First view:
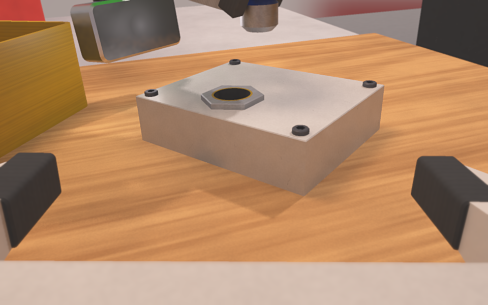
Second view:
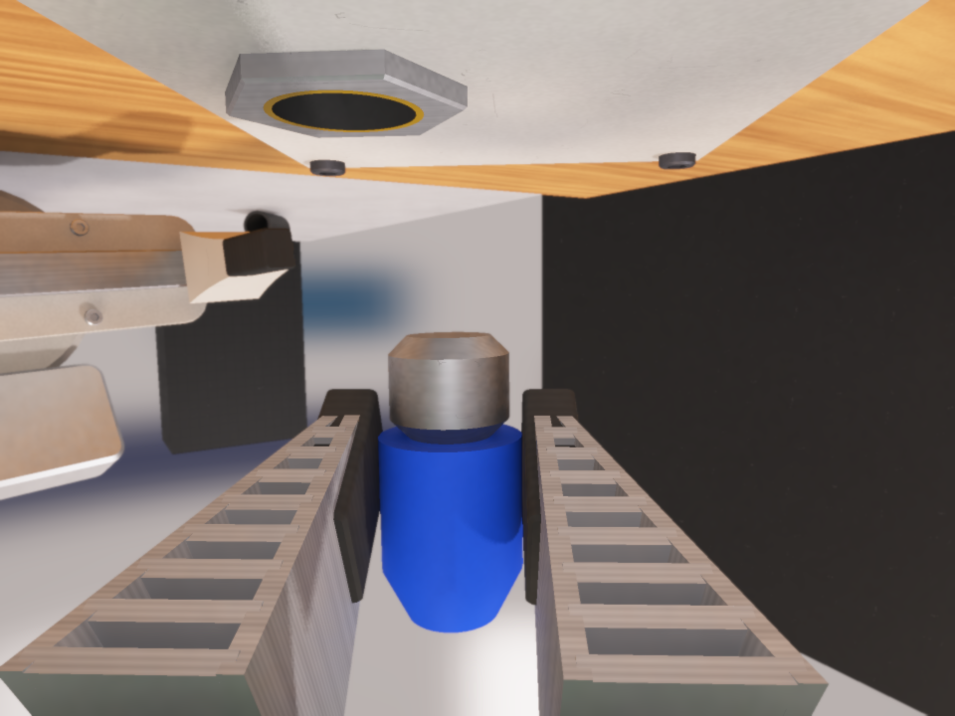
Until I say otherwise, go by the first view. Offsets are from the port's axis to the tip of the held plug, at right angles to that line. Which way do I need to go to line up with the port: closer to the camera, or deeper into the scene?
Closer to the camera.
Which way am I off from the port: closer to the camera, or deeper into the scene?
Deeper into the scene.
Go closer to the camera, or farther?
Closer.
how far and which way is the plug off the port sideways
13.4 mm right
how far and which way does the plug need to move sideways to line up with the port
13.4 mm left
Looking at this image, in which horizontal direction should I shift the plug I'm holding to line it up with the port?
To the left.
